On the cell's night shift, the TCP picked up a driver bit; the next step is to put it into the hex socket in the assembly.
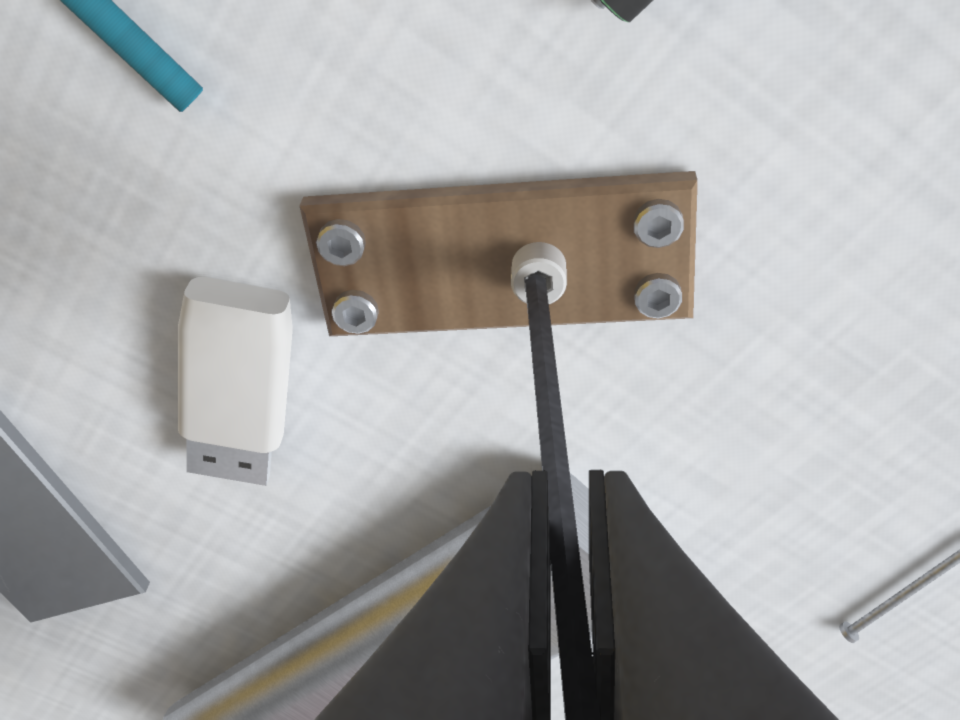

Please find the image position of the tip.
(535, 283)

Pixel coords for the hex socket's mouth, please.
(538, 283)

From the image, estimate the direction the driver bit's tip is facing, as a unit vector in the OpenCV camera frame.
[-0.01, -0.59, 0.81]

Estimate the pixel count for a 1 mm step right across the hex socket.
7.0

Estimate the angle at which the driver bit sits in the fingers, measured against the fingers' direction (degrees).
4 deg

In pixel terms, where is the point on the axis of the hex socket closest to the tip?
(538, 284)

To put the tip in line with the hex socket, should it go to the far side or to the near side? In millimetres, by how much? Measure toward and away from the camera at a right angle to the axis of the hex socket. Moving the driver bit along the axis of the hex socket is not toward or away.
0 mm

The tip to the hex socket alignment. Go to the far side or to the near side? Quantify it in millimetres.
0 mm

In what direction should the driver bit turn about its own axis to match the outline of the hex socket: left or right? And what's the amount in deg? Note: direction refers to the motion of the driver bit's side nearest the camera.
Left, 2 deg

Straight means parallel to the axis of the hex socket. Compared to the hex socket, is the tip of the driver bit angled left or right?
Left.
